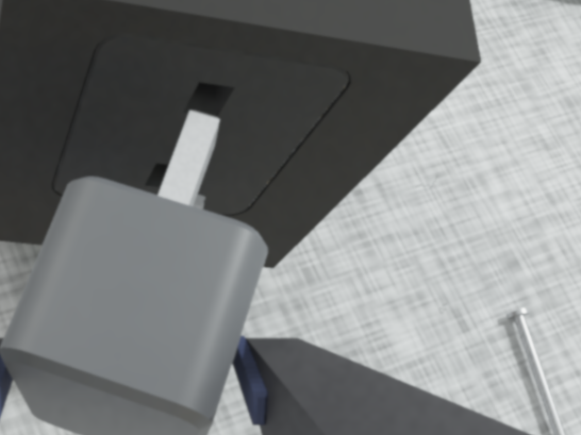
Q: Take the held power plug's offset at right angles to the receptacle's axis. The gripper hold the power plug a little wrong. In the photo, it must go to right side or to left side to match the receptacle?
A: Left side
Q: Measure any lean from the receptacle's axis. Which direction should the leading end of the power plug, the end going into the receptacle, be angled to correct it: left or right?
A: left
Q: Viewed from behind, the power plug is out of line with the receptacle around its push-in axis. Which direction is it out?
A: Counterclockwise
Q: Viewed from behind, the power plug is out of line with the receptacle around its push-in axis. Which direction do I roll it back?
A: Clockwise
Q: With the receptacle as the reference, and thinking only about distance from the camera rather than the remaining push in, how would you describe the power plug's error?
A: Closer to the camera than the target
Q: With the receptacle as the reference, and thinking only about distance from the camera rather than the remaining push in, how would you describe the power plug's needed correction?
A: Further from the camera
